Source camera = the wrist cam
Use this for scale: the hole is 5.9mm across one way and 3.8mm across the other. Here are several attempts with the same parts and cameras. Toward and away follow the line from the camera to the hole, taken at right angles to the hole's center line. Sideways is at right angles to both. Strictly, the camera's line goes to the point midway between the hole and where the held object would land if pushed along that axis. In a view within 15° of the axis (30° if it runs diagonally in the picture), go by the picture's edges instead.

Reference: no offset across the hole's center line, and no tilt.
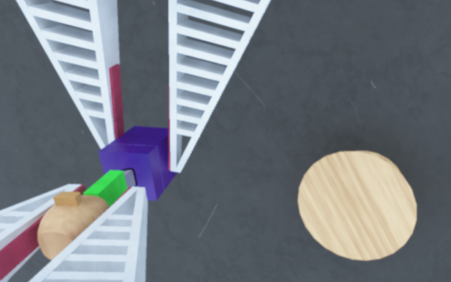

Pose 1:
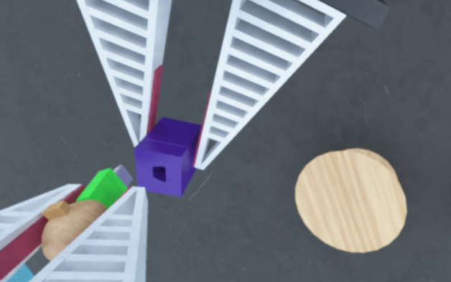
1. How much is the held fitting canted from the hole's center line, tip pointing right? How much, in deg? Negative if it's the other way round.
-4

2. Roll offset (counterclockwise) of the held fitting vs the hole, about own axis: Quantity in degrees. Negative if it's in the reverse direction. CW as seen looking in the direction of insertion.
30
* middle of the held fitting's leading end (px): x=122, y=172
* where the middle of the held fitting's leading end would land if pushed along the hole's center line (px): x=130, y=163

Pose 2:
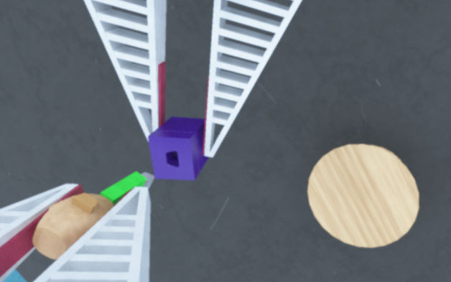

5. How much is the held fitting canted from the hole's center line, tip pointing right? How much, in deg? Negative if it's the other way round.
10

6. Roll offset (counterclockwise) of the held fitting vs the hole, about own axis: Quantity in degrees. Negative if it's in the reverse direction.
-31
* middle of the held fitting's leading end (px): x=147, y=179
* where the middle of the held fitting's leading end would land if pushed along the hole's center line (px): x=167, y=157

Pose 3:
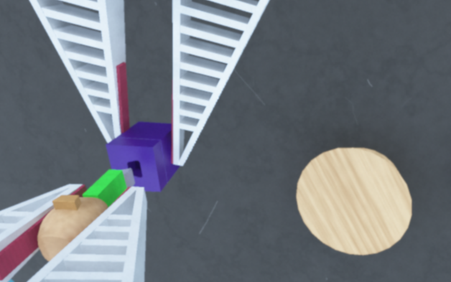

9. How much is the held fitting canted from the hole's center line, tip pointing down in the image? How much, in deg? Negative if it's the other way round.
-2

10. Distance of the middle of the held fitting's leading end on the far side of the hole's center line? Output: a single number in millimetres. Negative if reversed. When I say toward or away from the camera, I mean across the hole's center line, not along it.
-1.4

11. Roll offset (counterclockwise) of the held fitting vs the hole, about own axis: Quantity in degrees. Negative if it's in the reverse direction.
0

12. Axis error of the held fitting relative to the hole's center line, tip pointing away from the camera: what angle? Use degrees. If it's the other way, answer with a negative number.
-2
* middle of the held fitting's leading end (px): x=127, y=175
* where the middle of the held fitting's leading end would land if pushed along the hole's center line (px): x=137, y=166

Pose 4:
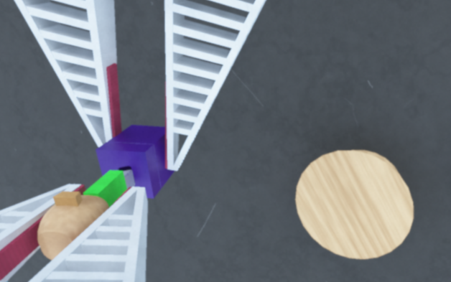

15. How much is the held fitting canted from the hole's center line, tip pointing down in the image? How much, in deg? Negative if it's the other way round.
0

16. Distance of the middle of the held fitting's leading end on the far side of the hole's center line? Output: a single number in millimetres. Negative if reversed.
-1.0

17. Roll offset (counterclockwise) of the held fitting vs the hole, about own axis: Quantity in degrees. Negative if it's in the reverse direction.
0

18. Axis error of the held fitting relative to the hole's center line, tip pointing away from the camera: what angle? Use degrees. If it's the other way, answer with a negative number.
0
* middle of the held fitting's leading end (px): x=128, y=177
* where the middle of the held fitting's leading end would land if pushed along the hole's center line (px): x=130, y=175

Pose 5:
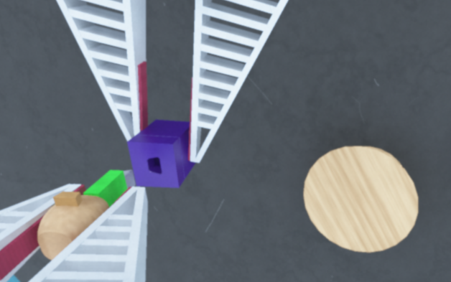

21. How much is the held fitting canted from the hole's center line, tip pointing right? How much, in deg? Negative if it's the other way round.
0

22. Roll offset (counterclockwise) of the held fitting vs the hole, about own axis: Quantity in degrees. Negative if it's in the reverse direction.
0

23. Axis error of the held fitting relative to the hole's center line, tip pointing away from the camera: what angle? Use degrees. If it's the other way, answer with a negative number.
0
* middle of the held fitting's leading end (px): x=128, y=177
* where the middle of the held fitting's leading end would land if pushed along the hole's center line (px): x=141, y=164
